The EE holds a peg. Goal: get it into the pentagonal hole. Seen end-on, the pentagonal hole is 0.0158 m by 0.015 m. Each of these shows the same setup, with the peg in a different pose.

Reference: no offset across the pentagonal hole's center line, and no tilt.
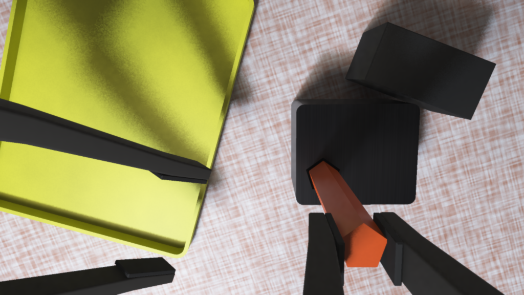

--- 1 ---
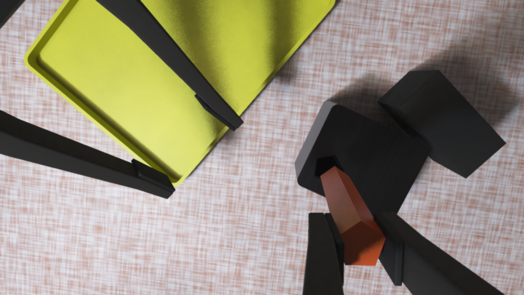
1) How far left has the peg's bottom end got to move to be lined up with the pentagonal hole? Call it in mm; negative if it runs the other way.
0
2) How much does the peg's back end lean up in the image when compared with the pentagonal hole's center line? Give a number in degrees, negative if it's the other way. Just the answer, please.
2
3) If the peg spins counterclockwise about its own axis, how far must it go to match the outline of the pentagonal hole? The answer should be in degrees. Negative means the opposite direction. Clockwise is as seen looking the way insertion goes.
-25
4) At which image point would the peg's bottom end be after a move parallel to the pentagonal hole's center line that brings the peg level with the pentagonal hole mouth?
[328, 168]
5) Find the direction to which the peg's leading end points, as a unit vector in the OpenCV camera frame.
[0.08, -0.13, 0.99]

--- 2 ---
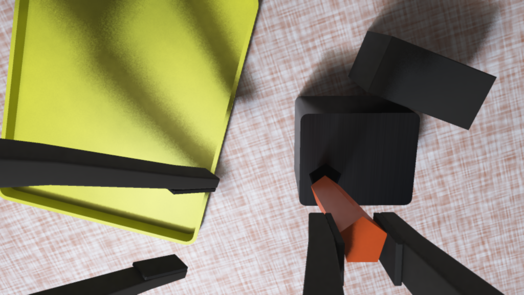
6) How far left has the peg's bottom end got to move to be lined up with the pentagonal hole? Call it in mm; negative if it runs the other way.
-2
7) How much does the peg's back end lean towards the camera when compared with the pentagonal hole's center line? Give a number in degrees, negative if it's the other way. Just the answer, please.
13
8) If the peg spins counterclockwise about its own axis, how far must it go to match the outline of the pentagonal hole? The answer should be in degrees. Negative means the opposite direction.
0
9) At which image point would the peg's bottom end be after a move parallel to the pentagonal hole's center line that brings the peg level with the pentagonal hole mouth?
[322, 180]
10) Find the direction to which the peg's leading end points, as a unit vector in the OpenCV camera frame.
[0.02, -0.07, 1.00]

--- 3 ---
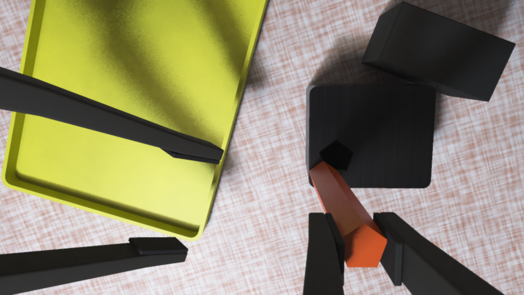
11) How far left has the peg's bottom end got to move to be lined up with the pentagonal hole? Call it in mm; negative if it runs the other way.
-7
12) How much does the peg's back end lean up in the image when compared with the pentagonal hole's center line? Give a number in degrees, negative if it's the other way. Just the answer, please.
0
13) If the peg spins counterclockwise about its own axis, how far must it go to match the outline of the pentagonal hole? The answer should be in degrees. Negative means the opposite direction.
0
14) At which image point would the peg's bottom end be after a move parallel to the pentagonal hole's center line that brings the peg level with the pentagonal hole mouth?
[322, 174]
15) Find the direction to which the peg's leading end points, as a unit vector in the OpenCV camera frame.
[0.01, -0.17, 0.99]

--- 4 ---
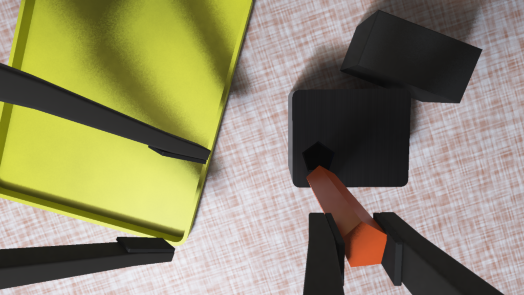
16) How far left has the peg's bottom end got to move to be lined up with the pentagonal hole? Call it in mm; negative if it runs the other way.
0
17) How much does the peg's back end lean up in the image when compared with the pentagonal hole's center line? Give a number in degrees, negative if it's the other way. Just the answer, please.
-1
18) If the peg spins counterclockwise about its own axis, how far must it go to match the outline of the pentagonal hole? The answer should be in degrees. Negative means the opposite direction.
-6
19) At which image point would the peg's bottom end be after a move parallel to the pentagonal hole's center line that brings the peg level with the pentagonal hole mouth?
[318, 176]
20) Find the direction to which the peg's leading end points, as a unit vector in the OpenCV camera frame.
[0.00, -0.14, 0.99]

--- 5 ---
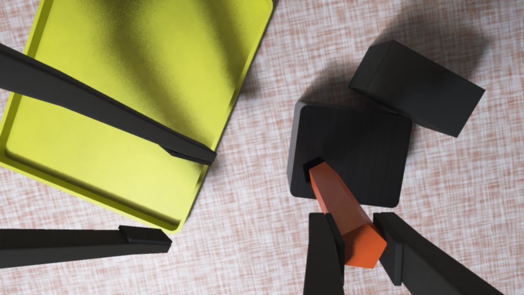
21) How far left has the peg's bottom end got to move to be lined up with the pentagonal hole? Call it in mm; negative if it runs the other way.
0
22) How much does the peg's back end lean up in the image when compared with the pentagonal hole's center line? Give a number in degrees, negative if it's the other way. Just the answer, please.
0
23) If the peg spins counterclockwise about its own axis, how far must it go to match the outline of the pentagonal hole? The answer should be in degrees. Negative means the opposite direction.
1
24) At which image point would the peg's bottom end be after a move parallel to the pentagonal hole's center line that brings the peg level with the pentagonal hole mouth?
[318, 167]
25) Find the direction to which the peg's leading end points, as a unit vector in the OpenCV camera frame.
[0.01, -0.17, 0.99]

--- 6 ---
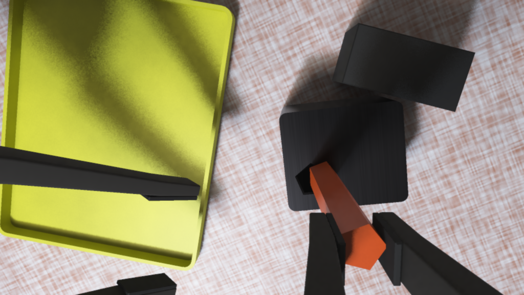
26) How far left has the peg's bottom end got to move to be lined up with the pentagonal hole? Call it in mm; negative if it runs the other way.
5
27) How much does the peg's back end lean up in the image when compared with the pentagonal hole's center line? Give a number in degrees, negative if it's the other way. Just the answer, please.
1
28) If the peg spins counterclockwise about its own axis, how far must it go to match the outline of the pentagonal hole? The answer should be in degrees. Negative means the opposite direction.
21
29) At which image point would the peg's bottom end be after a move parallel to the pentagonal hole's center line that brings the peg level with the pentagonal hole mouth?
[322, 174]
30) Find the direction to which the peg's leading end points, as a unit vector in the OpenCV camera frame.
[0.01, -0.17, 0.99]

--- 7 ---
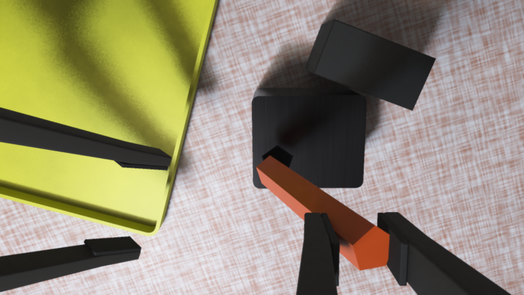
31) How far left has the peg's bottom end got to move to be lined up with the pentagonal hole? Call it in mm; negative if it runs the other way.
-4
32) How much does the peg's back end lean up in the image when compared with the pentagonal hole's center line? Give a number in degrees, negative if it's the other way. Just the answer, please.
1
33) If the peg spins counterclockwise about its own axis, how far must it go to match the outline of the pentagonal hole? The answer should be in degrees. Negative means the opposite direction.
0
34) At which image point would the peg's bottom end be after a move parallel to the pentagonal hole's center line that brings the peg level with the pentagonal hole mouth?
[269, 158]
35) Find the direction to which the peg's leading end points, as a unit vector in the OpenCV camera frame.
[-0.31, -0.21, 0.93]
